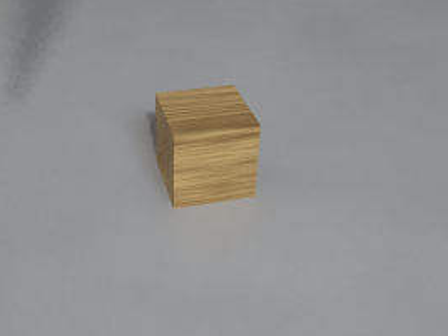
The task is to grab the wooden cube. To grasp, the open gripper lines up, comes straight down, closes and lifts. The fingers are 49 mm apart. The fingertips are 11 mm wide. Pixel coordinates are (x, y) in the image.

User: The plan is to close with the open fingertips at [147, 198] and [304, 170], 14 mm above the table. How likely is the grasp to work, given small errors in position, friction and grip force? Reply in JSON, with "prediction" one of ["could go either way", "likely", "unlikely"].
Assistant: {"prediction": "unlikely"}
